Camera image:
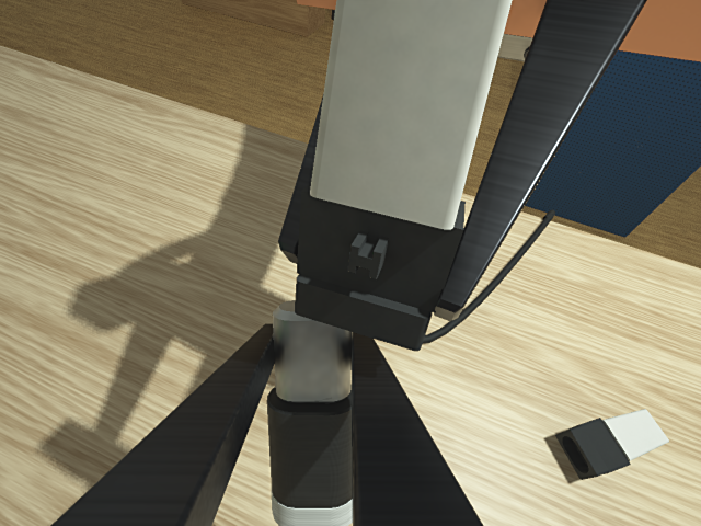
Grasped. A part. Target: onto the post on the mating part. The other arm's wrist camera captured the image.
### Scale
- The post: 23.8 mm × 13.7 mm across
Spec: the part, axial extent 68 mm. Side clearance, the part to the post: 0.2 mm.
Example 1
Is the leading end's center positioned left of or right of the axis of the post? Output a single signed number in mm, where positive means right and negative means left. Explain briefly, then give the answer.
Leading end at (364, 307), post at (312, 305)
Gap along the axis ≈ 6.7 mm
Pushed straight on, it lands at (364, 332)
Its miss has a component of 51.7 px right
Scale that way ≈ 3.65 px/mm
Offset = 51.7 / 3.65 = 14.2 mm
So: 14.2
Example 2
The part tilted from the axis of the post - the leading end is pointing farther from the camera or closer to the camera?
Farther
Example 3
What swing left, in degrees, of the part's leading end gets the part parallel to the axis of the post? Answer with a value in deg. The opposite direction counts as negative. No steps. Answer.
-6
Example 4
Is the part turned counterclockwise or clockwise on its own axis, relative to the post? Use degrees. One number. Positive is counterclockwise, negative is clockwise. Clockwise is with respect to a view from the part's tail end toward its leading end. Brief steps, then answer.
Across its leading end, its midline runs from (308, 290) to (424, 325)
Matched to the post, that would run from (304, 300) to (424, 314)
So it's rolled about 15° clockwise
So: -15
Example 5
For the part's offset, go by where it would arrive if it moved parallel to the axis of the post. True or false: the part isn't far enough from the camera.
True
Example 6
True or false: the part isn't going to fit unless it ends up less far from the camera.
False
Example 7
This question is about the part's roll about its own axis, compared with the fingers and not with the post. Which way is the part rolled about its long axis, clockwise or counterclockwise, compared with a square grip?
Counterclockwise
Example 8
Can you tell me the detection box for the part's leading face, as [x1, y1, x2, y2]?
[292, 270, 429, 353]
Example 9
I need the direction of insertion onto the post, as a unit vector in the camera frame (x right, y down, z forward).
[-0.01, 0.97, 0.24]
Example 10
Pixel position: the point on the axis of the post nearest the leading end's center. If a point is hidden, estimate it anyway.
(311, 284)
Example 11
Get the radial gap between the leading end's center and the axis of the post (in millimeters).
23.8 mm
